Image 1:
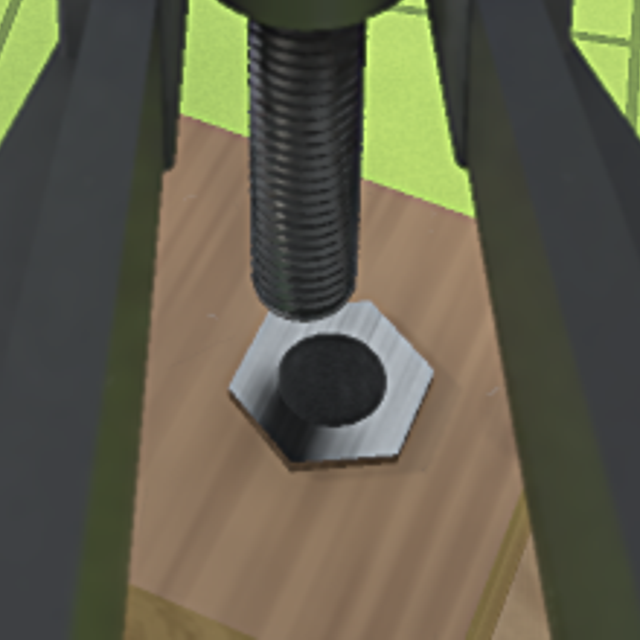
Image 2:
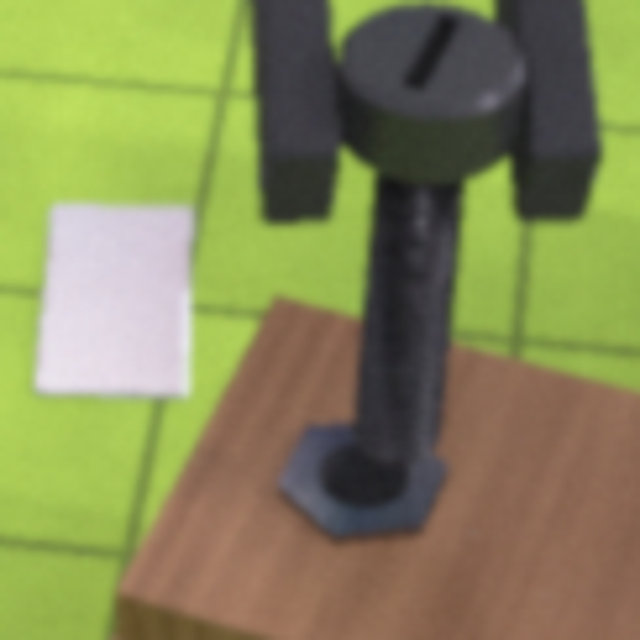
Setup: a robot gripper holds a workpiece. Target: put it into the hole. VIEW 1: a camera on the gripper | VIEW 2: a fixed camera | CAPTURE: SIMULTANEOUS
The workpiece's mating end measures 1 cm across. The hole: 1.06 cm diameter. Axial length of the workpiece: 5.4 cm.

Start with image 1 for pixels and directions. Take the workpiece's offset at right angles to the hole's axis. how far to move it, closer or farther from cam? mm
closer, 4 mm

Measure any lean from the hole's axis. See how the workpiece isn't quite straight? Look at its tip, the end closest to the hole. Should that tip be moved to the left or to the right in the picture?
Left

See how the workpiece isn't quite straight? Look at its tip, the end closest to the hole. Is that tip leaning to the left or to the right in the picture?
Right

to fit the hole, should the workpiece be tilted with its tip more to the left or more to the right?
left

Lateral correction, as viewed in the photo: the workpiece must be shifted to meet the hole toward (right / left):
Right

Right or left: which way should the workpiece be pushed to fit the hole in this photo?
It should be pushed to the right.
